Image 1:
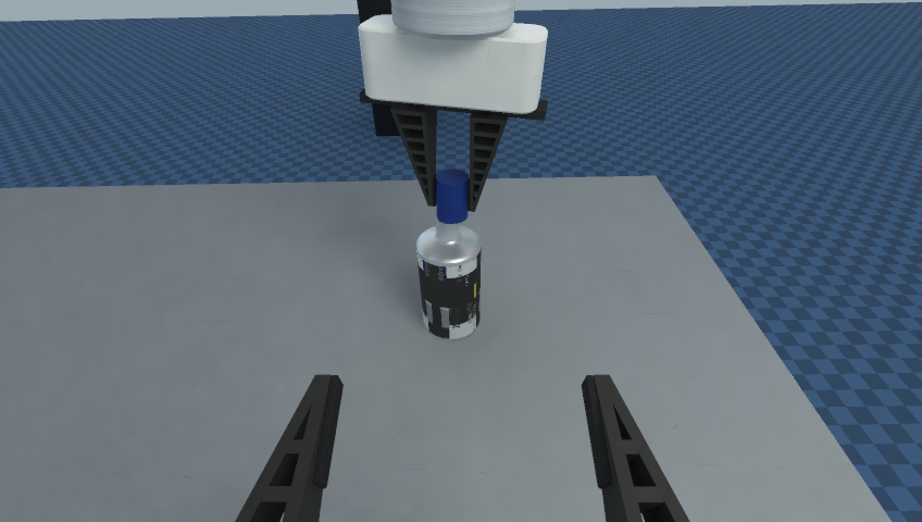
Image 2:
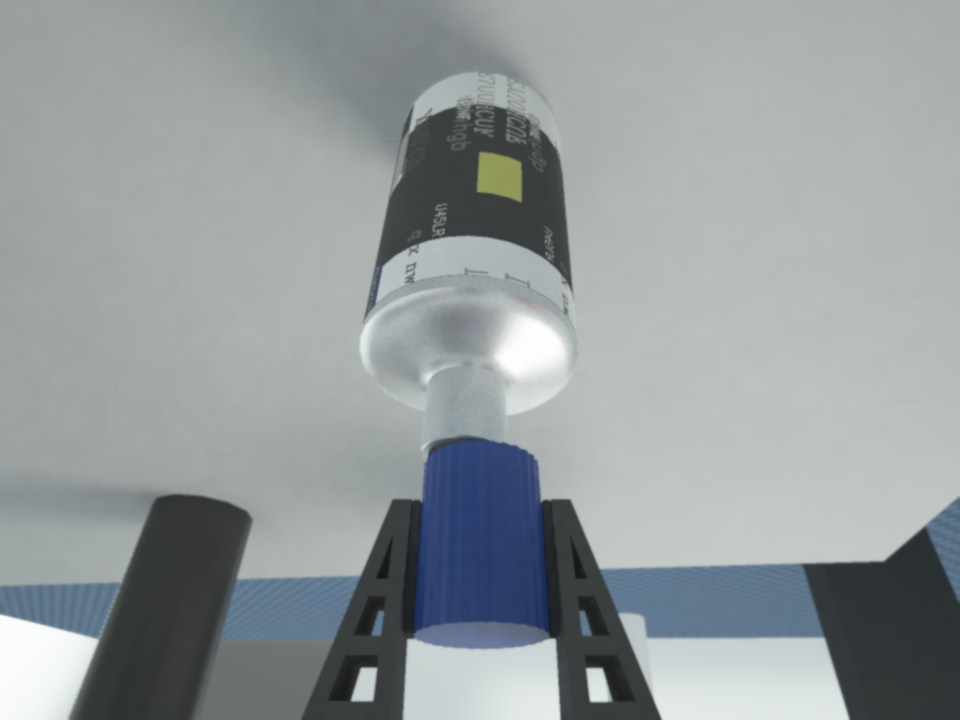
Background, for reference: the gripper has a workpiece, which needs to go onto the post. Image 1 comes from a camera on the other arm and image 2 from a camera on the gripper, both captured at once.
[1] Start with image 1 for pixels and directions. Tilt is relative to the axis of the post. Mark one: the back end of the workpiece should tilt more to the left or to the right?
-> left
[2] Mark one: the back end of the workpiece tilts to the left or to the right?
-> right
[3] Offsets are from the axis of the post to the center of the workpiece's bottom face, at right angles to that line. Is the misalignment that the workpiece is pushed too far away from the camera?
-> No
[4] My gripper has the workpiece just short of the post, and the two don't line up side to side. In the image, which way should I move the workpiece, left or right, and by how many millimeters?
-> Left, 3.5 mm
